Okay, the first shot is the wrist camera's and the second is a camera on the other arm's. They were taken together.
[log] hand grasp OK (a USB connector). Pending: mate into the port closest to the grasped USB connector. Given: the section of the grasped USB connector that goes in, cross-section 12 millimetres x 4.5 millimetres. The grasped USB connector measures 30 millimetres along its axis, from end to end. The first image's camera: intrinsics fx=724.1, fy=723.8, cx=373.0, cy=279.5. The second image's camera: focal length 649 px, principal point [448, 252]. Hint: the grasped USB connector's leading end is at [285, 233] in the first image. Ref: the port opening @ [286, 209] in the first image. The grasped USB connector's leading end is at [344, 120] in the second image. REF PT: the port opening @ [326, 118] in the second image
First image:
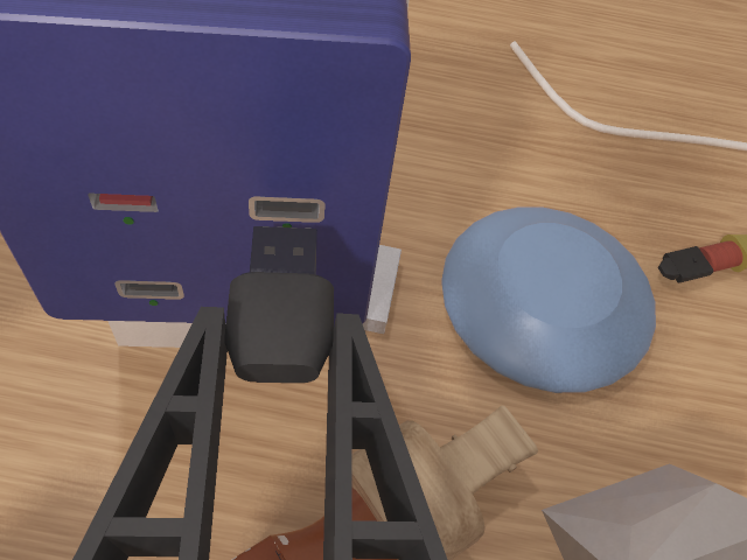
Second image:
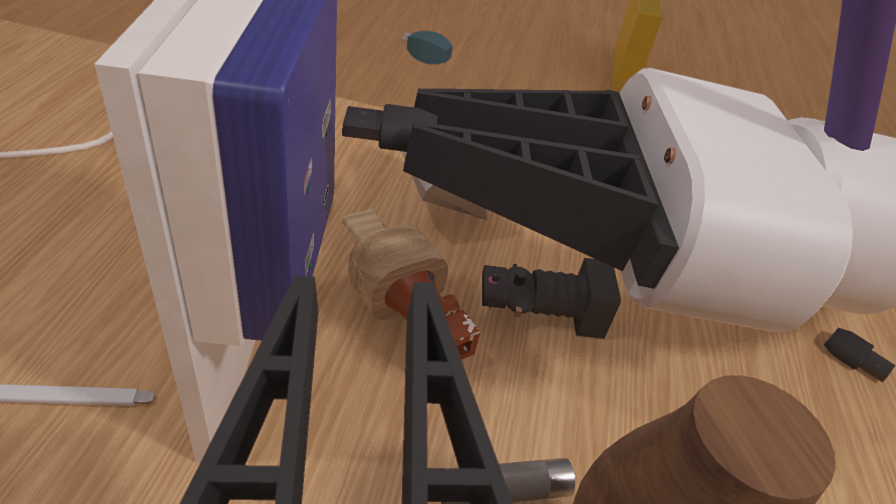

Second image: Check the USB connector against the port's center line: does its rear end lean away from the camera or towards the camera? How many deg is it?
0°

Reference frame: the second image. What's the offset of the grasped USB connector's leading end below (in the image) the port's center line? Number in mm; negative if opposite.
0

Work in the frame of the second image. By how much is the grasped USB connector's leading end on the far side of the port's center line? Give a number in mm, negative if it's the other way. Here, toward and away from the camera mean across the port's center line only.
0

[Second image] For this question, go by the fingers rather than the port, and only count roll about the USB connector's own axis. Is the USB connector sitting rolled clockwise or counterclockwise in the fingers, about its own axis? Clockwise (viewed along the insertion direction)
counterclockwise
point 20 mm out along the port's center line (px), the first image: [282, 296]
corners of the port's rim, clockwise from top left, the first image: [254, 200], [319, 202], [318, 219], [255, 216]
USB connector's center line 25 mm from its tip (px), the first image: [278, 349]
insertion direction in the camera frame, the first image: [-0.02, -0.84, 0.55]
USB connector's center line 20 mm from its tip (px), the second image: [406, 128]
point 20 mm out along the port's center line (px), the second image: [387, 126]
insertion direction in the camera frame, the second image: [-0.99, -0.12, -0.06]
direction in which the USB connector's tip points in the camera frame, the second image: [-0.99, -0.12, -0.06]
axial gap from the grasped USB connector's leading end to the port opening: 6 mm
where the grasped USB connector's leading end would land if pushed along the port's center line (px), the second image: [326, 118]
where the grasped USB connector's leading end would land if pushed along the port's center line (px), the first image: [286, 209]

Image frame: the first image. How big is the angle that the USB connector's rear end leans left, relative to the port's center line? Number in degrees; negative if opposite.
0
